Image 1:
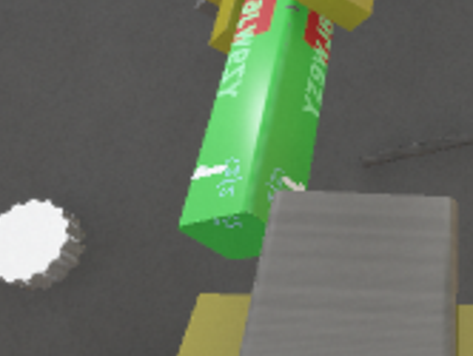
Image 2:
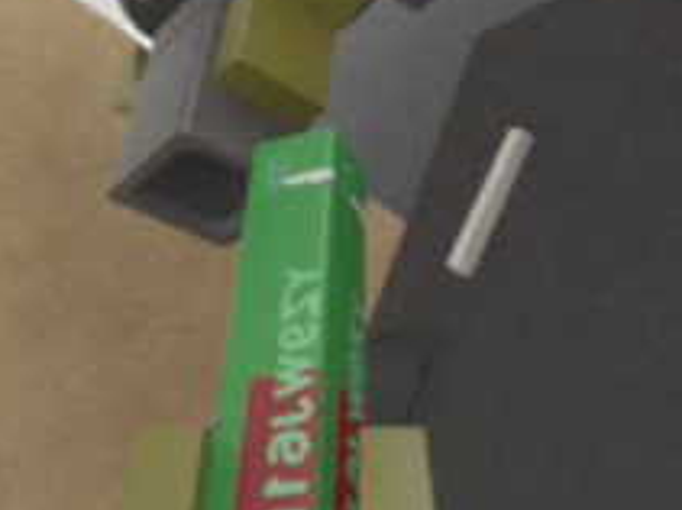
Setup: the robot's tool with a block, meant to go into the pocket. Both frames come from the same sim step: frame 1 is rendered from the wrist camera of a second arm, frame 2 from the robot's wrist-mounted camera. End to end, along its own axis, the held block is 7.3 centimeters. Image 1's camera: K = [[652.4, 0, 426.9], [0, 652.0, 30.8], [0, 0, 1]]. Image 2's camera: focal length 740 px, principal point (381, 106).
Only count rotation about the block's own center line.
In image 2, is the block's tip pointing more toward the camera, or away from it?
Away
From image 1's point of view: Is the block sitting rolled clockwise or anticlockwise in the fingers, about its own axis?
Clockwise
